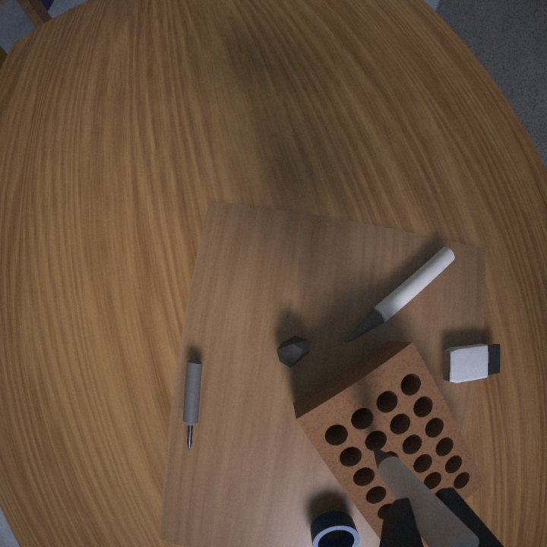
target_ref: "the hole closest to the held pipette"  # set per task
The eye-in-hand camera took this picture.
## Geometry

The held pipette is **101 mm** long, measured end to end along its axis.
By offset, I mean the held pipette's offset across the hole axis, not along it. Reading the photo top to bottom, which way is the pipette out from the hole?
Toward the bottom
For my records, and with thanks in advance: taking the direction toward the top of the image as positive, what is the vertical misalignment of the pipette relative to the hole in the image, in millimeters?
-5.2 mm
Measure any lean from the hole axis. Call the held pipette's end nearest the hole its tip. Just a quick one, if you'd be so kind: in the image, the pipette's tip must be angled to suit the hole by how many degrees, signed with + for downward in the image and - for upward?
-2°
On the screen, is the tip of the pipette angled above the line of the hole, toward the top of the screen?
No
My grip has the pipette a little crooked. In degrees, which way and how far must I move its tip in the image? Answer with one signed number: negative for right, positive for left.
2°
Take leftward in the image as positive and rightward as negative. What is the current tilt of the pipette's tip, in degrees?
-2°
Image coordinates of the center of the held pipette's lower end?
(375, 449)
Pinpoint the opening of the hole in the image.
(375, 440)
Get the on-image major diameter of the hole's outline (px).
23 px
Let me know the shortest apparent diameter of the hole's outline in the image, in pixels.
19 px
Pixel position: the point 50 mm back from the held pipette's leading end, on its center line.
(404, 486)
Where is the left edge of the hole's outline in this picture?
(365, 442)
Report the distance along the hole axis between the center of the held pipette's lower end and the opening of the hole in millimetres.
0.2 mm
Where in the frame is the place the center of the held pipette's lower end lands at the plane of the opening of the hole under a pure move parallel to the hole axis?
(374, 449)
